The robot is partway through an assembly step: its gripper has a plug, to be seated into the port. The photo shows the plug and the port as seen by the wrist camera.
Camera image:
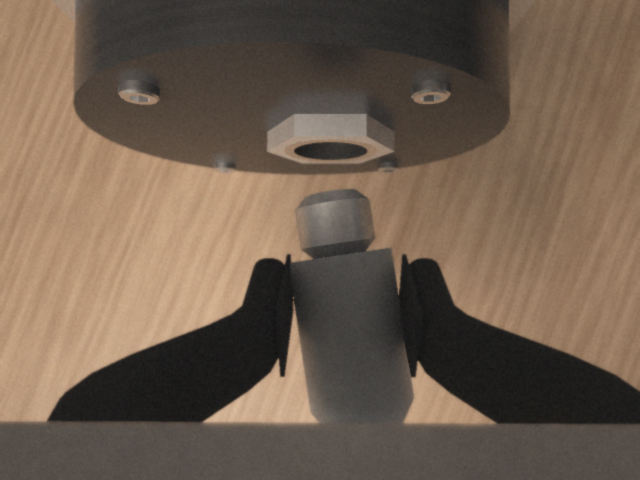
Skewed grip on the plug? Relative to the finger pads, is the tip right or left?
left
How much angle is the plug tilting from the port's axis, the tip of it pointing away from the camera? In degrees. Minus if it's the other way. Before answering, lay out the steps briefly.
If it were straight, the plug would be seen about 81° from end-on
It's seen about 82° from end-on
Its back end leans 82 - 81 = 1° farther from the camera, so its tip points closer to the camera
=> -1
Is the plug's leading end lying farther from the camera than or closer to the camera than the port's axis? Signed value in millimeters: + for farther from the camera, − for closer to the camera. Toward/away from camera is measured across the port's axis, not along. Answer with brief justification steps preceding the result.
Tip at (330, 194), port at (330, 151)
Gap along the axis ≈ 11.3 mm
Pushed straight in, it lands at (330, 145)
Its miss has a component of 6.5 px closer to the camera
Scale that way ≈ 1.07 px/mm
Offset = 6.5 / 1.07 = 6.1 mm
=> -6.1
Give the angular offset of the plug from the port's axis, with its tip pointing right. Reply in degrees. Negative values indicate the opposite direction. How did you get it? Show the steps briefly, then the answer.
Tip at (330, 194)
50 mm back along its center line: (363, 412)
If it were straight, that would be at (330, 416)
The difference has a component of 33.4 px right
At about 4.45 px/mm, that's 33.4 / 4.45 = 7.5 mm
Its back end leans asin(7.5 / 50) = 9° that way, so its tip points left
=> -9
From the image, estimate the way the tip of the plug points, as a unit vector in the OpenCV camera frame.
[-0.15, -0.99, 0.02]
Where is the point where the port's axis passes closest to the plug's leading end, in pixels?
(330, 198)
